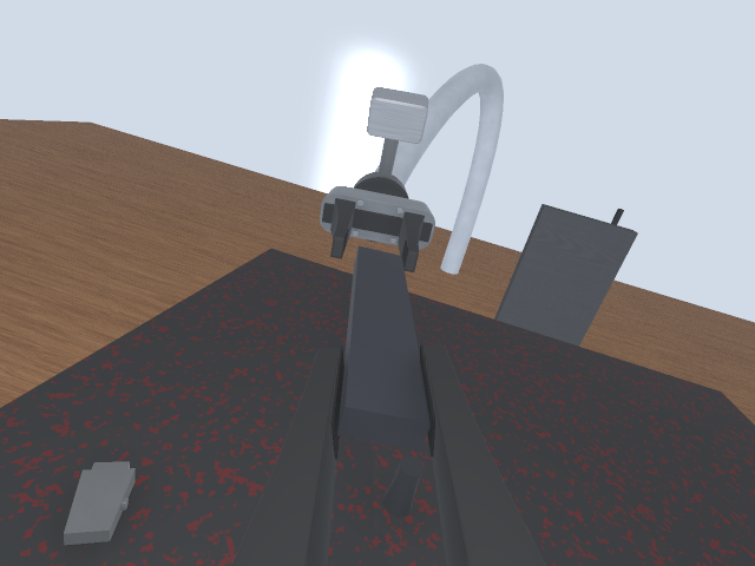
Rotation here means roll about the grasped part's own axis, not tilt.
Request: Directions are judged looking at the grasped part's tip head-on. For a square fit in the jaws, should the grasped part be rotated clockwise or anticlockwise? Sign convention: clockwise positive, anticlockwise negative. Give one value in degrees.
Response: 16
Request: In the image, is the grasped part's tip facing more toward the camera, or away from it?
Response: Away
